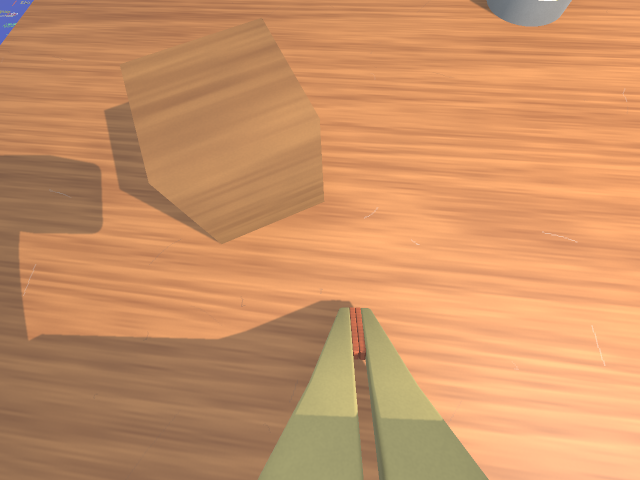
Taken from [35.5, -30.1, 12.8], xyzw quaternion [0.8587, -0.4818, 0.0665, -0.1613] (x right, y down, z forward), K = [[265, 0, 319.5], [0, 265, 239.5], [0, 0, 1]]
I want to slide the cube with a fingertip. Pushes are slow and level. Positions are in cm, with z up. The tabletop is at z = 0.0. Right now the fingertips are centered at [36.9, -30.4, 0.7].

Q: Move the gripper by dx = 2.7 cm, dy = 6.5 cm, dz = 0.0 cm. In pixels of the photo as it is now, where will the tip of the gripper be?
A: [270, 197]

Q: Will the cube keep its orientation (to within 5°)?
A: Yes.
